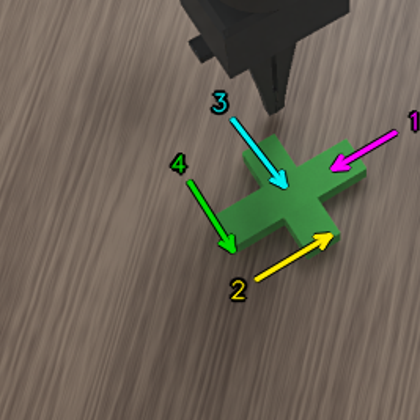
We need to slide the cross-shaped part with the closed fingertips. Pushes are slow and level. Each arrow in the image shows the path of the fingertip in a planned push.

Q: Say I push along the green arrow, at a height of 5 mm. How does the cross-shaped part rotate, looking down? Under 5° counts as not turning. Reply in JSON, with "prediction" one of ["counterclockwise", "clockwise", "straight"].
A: {"prediction": "counterclockwise"}
